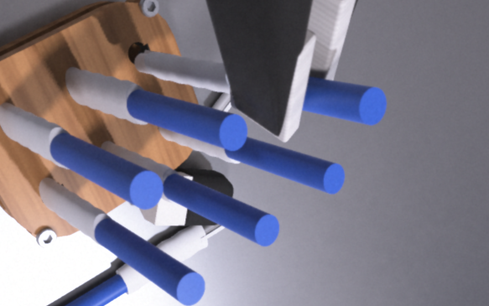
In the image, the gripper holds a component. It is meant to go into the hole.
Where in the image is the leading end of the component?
[142, 62]
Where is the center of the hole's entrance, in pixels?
[138, 53]
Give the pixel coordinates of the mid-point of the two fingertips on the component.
[281, 95]
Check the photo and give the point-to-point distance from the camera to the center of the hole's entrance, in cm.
21.8 cm
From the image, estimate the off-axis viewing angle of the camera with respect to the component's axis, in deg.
30°
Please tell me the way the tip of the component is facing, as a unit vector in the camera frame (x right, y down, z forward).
[-0.59, -0.25, 0.77]
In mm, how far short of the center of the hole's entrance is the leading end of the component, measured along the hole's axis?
11.7 mm
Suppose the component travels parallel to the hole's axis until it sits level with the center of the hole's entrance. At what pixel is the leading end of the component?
[125, 59]
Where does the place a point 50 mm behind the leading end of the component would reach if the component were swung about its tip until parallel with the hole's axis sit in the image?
[236, 80]
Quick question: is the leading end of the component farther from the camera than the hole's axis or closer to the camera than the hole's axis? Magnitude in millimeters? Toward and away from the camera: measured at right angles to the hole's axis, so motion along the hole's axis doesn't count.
Closer, 4.4 mm
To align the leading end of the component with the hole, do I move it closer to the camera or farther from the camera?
Farther
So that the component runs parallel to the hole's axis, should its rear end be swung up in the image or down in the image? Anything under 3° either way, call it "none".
none
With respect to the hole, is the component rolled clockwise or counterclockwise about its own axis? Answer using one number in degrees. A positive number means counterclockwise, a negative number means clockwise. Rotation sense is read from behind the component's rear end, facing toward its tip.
40
